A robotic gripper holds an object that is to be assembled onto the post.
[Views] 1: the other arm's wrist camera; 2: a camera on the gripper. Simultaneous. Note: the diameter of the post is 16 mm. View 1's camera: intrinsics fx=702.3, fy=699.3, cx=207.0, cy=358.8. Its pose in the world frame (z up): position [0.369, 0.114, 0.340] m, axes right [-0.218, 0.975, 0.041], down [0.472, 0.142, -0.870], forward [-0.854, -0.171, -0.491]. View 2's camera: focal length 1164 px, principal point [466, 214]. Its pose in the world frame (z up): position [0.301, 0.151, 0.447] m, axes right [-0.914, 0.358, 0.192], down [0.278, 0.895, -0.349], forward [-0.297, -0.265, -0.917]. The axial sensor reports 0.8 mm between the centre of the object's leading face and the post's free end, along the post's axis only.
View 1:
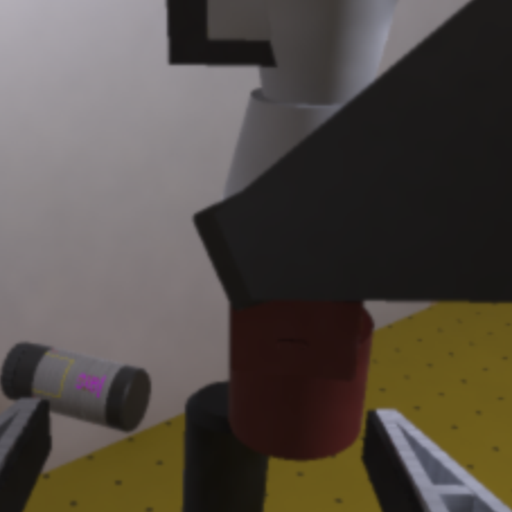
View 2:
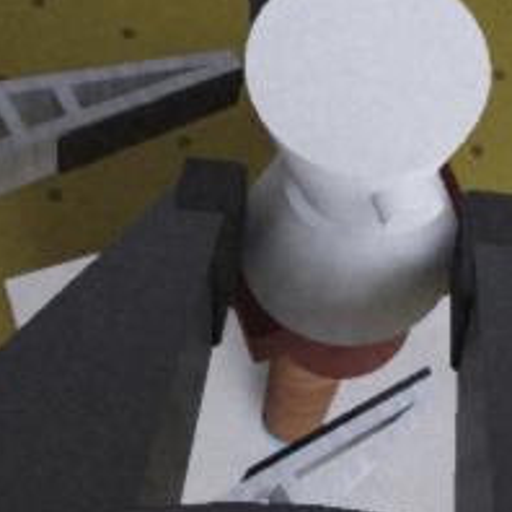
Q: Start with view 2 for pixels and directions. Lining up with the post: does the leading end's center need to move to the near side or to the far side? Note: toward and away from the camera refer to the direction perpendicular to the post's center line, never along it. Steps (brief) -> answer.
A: View 2: leading end at [341, 309], post at [345, 232]
View 1: leading end at [294, 420], post at [230, 398]
Let g be the gap along the axis, d the offset away from view 2's camera, and s the offset to the right in view 2
s ≈ 3.0 mm
In view 2 it looks -11.6 mm out along the axis: 0.35 g + 0.94 d - 0.02 s = -11.6
In view 1 it looks -2.9 mm out along the axis: 0.84 g + 0.38 d + 0.38 s = -2.9
Solving: g = 0.9 mm, d = -12.6 mm
Final answer: Far side

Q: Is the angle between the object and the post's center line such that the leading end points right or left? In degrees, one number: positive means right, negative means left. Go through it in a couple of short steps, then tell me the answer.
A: Leading end at [341, 309]
50 mm back along its center line: [356, 179]
If it were straight, that would be at [382, 190]
The difference has a component of 28.2 px left
At about 8.74 px/mm, that's 28.2 / 8.74 = 3.2 mm
Its tail end leans asin(3.2 / 50) = 4° that way, so its leading end points right
Final answer: 4

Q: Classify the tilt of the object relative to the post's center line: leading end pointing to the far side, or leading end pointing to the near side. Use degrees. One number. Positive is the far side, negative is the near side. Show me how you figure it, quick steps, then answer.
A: Leading end at [341, 309]
50 mm back along its center line: [356, 179]
If it were straight, that would be at [382, 190]
The difference has a component of 3.0 px to the far side
At about 8.05 px/mm, that's 3.0 / 8.05 = 0.4 mm
Its tail end leans asin(0.4 / 50) = 0° that way
Final answer: 0
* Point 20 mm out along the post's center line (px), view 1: [237, 296]
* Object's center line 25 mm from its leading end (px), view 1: [303, 286]
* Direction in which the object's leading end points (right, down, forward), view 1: [0.01, 0.85, 0.52]
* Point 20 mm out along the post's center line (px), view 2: [359, 185]
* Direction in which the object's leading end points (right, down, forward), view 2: [-0.13, 0.37, 0.92]
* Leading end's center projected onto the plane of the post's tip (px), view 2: [341, 311]
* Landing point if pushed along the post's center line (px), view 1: [294, 424]

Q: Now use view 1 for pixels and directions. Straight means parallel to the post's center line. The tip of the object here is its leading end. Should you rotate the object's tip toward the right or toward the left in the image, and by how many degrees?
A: Toward the left, 3°

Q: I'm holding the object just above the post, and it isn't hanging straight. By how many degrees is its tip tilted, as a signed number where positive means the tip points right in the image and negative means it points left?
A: 3°
